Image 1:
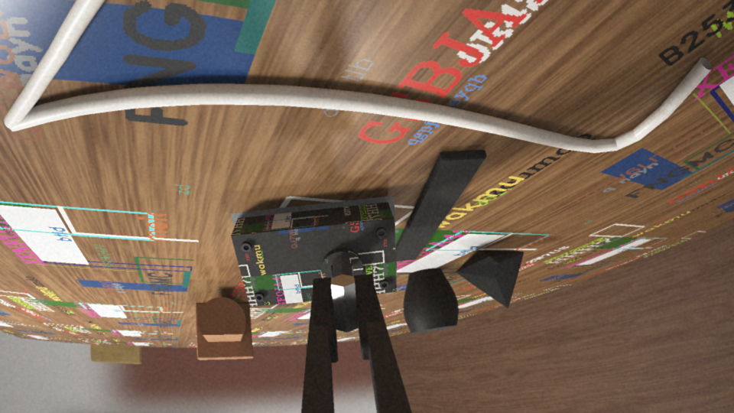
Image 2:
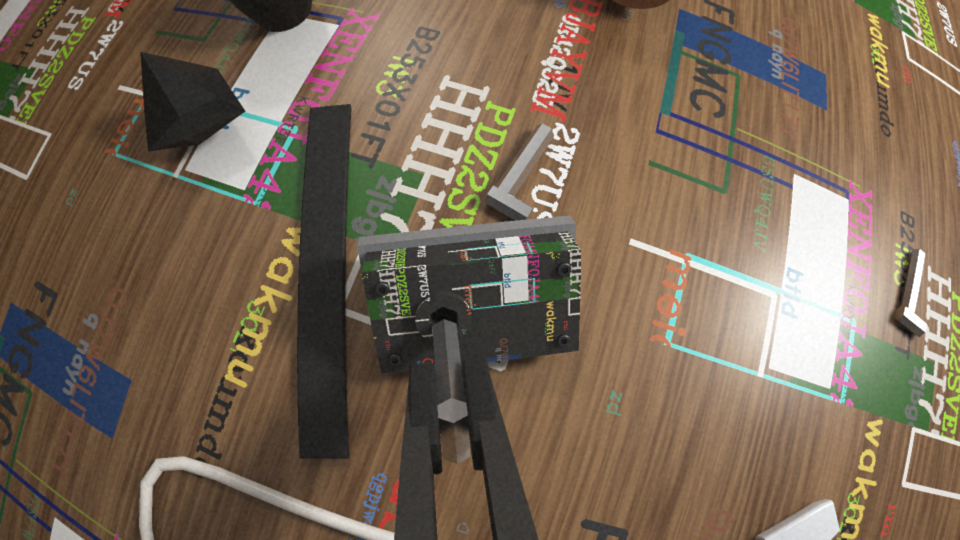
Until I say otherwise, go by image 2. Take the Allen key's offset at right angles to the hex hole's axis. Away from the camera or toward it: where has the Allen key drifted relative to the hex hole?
Away from it
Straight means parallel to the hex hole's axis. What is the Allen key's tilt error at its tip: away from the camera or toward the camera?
The tip is off by 7.4° toward the camera.
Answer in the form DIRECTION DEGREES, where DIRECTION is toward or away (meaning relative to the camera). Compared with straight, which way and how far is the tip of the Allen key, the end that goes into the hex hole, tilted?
toward 7.4
